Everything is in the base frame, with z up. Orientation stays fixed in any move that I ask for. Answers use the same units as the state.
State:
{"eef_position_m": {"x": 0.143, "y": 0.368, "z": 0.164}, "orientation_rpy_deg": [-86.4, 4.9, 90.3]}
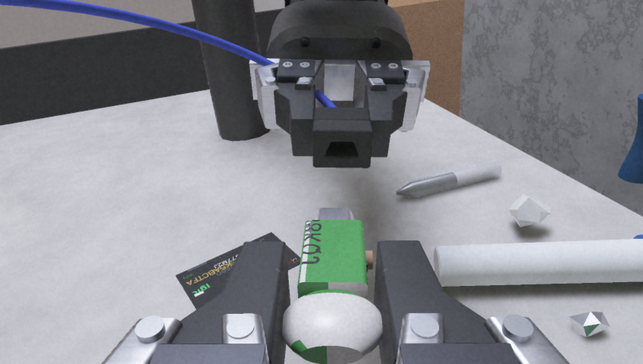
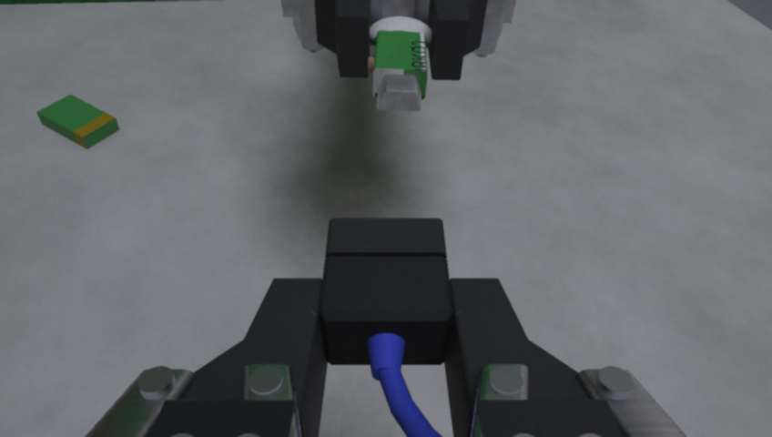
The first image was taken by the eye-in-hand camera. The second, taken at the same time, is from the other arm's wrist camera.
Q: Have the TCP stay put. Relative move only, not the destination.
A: {"x": 0.000, "y": 0.000, "z": 0.000}
